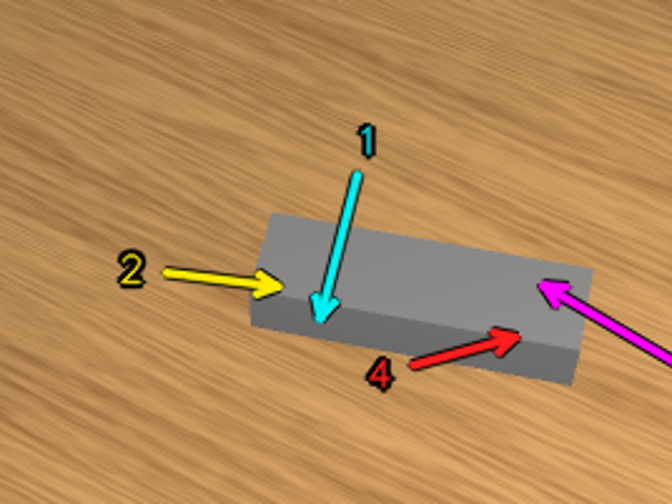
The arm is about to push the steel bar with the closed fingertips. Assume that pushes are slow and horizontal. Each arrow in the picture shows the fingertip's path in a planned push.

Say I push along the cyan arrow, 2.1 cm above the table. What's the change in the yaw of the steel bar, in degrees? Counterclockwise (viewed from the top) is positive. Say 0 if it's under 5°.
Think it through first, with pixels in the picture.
The push goes from [357, 174] to [320, 318].
In the picture, it goes mostly down.
The center of mass is at [419, 298]. Projected to the push's height, it's at [421, 285].
The push's line passes left of the center of mass.
Pushing down, left of the center of mass, turns it counterclockwise.
Answer: 38
